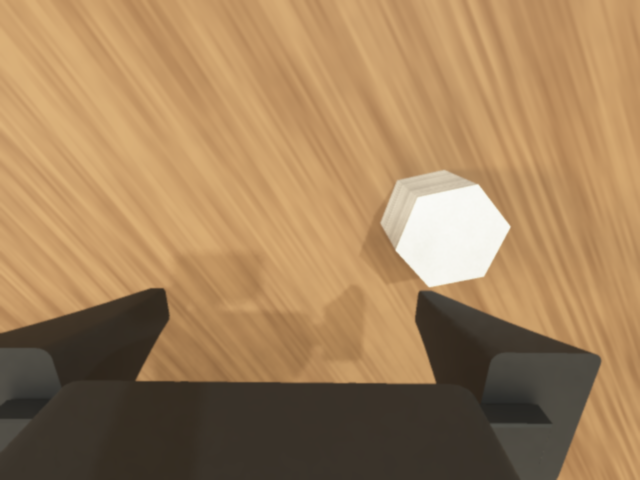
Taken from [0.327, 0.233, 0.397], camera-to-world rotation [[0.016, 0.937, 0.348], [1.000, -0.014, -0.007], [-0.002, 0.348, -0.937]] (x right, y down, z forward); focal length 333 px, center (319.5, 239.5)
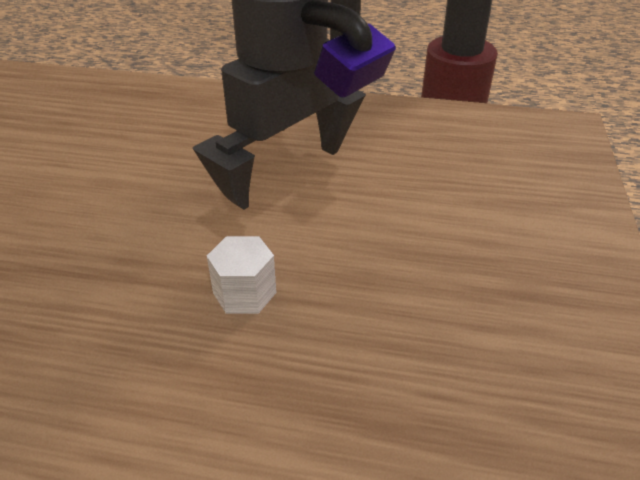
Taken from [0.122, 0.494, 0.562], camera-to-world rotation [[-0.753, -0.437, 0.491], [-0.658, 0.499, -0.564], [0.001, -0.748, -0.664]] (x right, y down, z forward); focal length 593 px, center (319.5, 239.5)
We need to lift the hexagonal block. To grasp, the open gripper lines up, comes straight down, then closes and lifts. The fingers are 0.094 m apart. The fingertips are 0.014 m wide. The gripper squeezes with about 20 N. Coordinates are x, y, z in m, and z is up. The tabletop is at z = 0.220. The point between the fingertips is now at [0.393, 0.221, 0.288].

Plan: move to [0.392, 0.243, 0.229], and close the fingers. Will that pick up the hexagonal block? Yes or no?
No

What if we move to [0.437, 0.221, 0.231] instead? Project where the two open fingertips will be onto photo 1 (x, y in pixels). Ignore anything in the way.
[222, 318] and [383, 319]

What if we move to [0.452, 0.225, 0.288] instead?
[200, 420] and [414, 422]

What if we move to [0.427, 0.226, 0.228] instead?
[230, 298] and [392, 300]

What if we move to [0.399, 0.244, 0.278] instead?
[235, 302] and [464, 304]

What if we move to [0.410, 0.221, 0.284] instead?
[178, 333] and [410, 335]

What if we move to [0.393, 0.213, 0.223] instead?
[202, 242] and [369, 244]

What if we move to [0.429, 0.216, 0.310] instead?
[141, 425] and [409, 428]
